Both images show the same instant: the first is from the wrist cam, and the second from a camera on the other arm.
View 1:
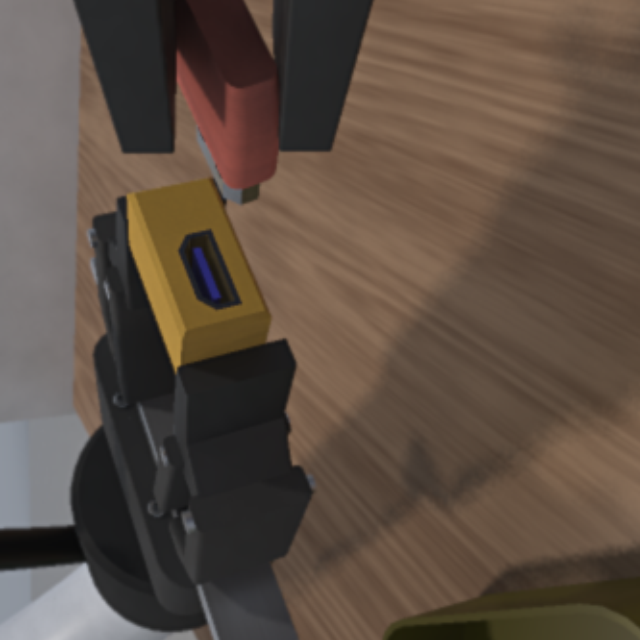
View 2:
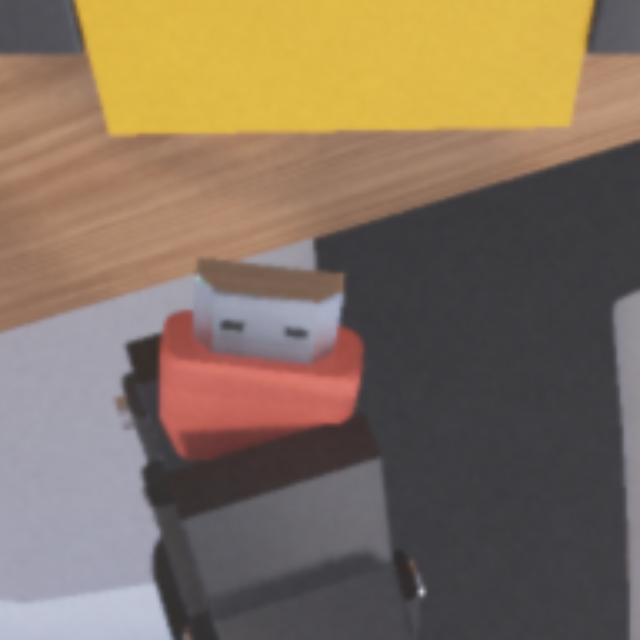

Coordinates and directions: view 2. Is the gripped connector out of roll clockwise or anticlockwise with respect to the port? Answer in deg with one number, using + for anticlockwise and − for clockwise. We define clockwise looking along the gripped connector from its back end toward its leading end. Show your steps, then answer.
Across its leading end, its midline runs from x=195, y=272 to x=343, y=290
Matched to the port, that would run from x=194, y=275 to x=343, y=286
So it's rolled about 3° anticlockwise
Answer: +3
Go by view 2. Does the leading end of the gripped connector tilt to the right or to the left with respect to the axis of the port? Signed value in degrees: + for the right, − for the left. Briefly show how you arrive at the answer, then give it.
Leading end at x=269, y=281
20 mm back along its center line: x=256, y=409
If it were straight, that would be at x=282, y=391
The difference has a component of 27.6 px to the left
At about 9.35 px/mm, that's 27.6 / 9.35 = 3.0 mm
Its back end leans asin(3.0 / 20) = 9° that way, so its leading end points to the right
Answer: +9
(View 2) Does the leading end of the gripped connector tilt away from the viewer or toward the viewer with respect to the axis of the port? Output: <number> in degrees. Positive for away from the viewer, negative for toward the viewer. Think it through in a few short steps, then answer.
Leading end at x=269, y=281
20 mm back along its center line: x=256, y=409
If it were straight, that would be at x=282, y=391
The difference has a component of 17.4 px toward the viewer
At about 8.04 px/mm, that's 17.4 / 8.04 = 2.2 mm
Its back end leans asin(2.2 / 20) = 6° that way, so its leading end points away from the viewer
Answer: +6
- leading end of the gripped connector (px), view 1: x=224, y=164
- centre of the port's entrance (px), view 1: x=206, y=270
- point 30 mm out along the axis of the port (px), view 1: x=219, y=143
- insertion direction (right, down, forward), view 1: [-0.11, 0.43, 0.90]
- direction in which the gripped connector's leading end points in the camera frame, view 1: [-0.04, 0.27, 0.96]
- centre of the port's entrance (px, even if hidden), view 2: x=277, y=54
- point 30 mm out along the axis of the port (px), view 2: x=297, y=289
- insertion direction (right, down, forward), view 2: [-0.02, -0.44, -0.90]
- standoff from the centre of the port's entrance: 28.6 mm
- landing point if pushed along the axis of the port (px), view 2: x=243, y=55
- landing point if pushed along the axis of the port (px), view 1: x=211, y=281
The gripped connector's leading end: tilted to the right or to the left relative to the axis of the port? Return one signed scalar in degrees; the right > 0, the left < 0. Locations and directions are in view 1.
+3
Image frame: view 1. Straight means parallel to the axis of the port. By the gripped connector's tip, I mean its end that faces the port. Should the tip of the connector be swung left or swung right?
It should be swung left.
